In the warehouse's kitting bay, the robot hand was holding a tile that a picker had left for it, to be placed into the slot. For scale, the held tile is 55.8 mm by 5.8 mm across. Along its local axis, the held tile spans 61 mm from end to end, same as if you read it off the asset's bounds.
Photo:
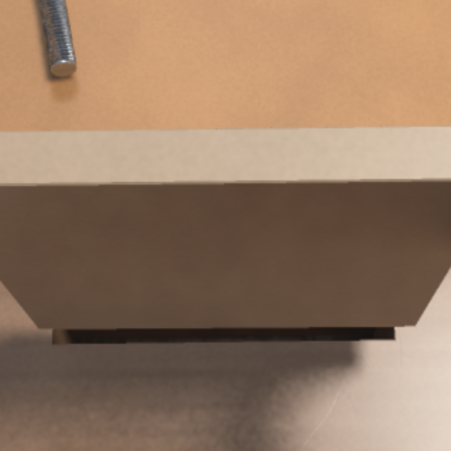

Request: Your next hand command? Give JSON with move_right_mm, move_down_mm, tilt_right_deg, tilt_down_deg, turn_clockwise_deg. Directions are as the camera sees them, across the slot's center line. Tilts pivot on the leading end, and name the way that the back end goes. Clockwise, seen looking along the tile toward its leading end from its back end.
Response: {"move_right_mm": -0.2, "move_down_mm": -2.2, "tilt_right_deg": 2, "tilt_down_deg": 0, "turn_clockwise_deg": -1}
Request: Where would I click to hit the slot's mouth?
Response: x=223, y=322
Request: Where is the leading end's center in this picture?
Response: x=226, y=309
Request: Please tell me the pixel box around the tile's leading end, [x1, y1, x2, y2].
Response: [39, 288, 415, 329]
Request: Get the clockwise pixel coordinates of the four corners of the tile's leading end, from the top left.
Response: x=41, y=291, x=412, y=288, x=415, y=326, x=39, y=329
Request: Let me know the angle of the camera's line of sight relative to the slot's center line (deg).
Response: 13°
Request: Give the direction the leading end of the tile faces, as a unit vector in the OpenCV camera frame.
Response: [0.03, 0.37, 0.93]
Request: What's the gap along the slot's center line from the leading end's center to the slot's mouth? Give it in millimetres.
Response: Can't tell exactly when looking along the axis: roughly 13 to 33 mm. A side view would help.
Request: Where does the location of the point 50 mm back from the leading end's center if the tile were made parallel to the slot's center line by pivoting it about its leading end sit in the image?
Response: x=230, y=194
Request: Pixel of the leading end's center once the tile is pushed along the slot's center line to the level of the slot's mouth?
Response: x=225, y=335
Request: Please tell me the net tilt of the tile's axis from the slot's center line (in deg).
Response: 2°
